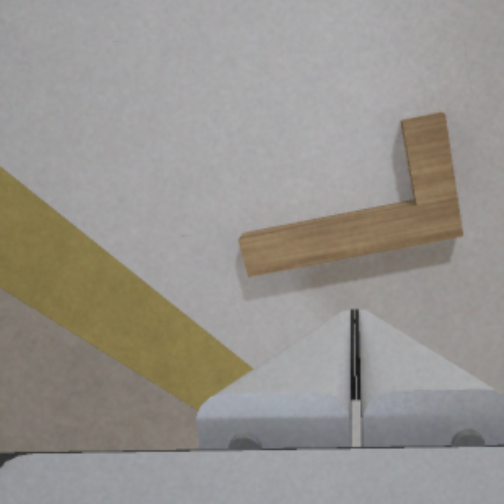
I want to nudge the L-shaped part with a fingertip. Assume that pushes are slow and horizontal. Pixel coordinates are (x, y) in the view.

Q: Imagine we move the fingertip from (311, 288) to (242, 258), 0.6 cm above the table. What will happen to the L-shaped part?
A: It slides, and turns clockwise by about 10° (seen from above).
